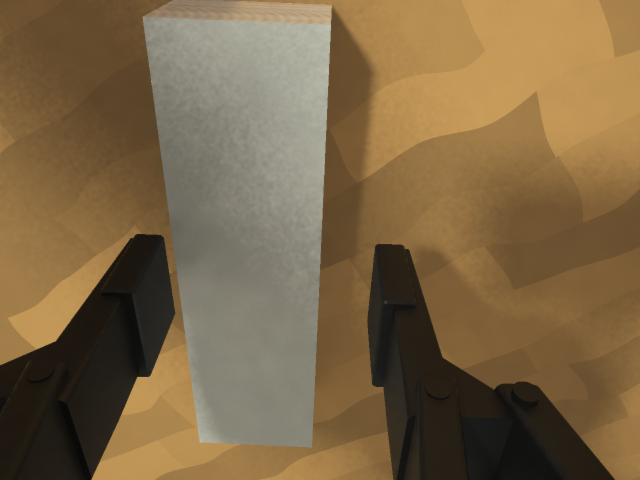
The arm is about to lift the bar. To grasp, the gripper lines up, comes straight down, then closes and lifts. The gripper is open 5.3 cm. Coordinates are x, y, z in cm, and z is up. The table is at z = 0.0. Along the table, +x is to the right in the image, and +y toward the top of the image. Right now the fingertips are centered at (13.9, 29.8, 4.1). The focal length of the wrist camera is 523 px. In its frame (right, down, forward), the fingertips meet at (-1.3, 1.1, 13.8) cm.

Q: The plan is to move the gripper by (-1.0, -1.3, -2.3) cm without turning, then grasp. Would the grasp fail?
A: No.
